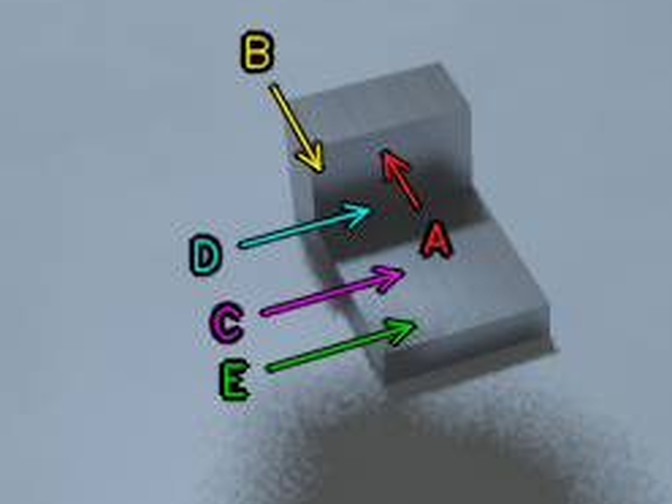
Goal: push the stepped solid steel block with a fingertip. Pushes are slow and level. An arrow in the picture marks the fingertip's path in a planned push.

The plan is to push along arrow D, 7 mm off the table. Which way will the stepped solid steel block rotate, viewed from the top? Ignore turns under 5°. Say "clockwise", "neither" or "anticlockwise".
clockwise
